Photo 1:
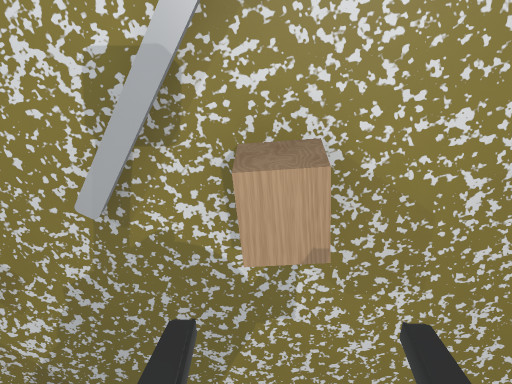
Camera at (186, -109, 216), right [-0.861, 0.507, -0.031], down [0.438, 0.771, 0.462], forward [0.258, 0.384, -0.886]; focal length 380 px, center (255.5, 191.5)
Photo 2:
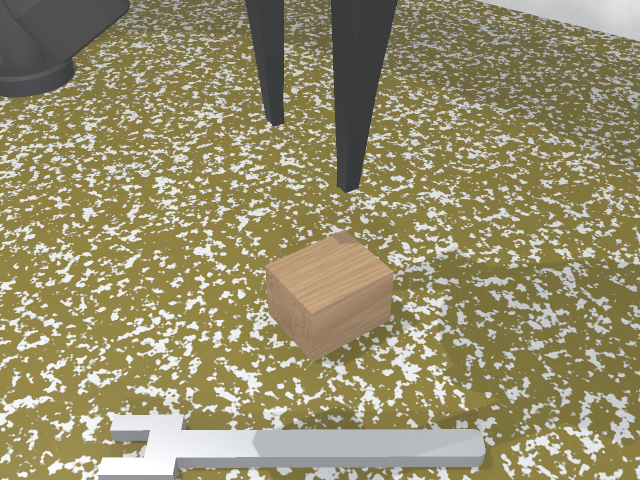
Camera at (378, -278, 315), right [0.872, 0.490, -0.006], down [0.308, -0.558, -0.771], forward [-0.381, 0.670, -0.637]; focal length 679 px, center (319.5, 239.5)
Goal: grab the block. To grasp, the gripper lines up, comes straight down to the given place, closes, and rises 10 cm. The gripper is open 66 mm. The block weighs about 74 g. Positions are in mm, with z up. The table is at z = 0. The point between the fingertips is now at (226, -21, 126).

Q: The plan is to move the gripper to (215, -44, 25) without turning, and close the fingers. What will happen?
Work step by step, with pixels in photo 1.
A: Open fingertips: (221, 143) and (346, 143)
Their height above the table: 25 mm
Way in: clear.
Between the pads: nothing. They close 2 mm to the side of it.
Answer: The fingers miss it, and close on air.

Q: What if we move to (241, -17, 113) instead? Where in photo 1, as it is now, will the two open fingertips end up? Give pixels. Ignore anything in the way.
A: (174, 318) and (353, 322)

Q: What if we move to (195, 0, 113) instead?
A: (306, 303) and (493, 306)

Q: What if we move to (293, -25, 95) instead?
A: (77, 317) and (226, 320)
